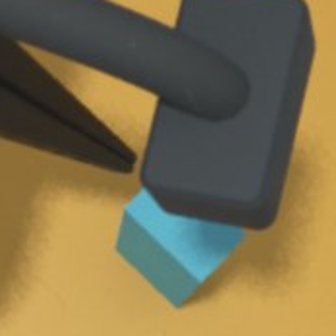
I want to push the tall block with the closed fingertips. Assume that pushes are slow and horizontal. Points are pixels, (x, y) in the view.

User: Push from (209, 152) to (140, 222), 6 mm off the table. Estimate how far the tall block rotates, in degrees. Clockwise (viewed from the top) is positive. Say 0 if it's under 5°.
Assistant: -25
